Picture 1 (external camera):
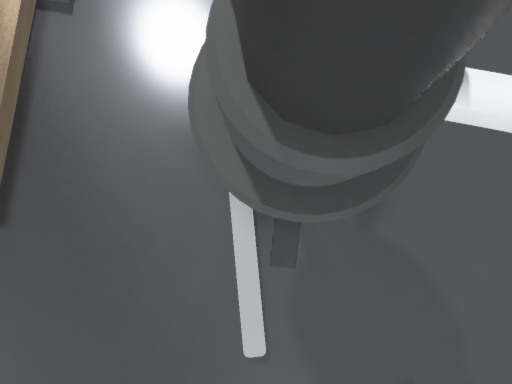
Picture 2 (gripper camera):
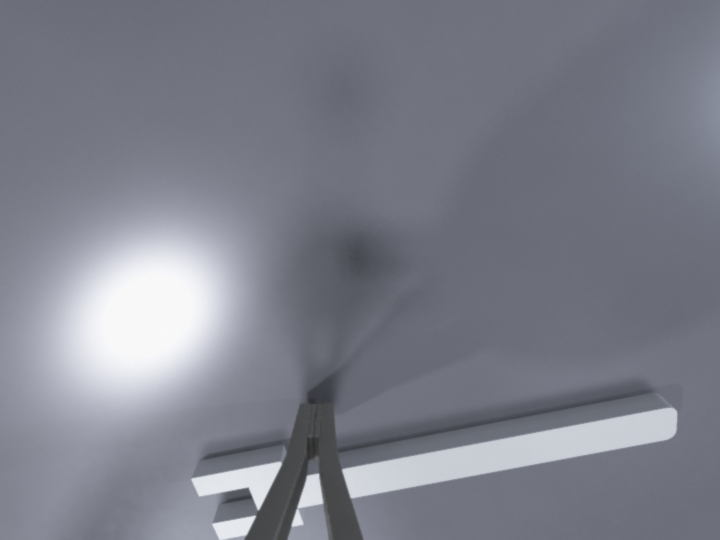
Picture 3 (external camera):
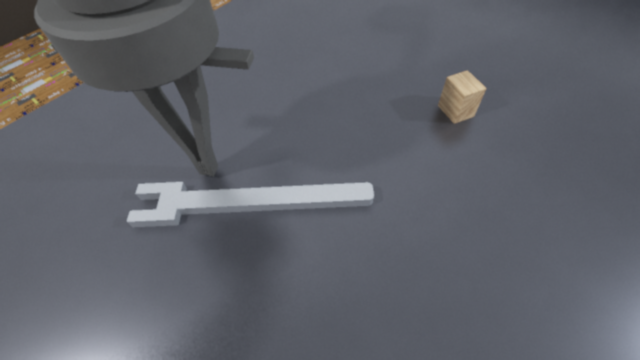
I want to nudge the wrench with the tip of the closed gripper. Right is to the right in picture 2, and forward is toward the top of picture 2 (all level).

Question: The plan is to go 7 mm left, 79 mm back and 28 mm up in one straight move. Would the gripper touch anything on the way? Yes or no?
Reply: No
